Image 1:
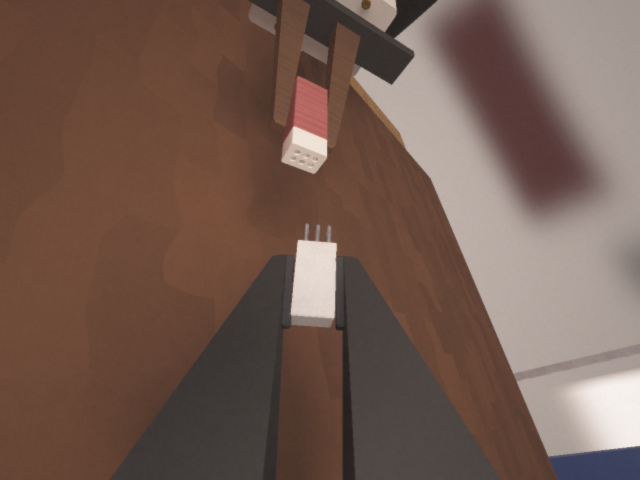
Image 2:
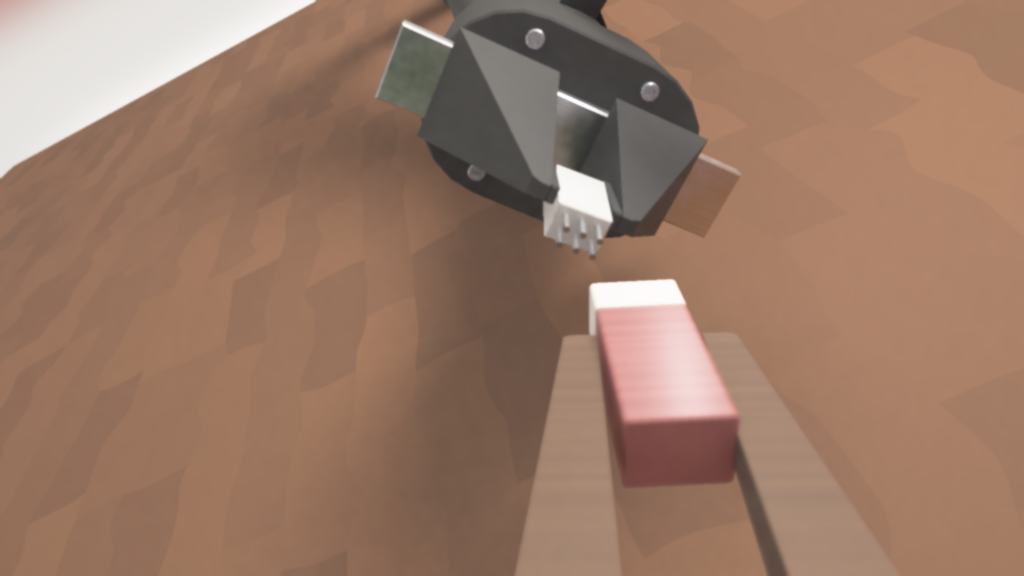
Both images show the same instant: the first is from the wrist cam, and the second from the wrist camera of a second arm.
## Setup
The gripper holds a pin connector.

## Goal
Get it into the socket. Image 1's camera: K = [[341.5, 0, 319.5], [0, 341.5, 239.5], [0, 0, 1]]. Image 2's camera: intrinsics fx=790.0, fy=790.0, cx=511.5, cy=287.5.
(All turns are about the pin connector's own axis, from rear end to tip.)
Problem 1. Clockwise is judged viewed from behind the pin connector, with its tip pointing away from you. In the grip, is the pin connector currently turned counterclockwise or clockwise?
Clockwise
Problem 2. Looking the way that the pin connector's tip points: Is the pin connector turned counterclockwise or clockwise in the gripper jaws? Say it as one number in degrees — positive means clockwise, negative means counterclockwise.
+3
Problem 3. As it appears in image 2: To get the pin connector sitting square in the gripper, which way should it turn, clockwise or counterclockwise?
Clockwise
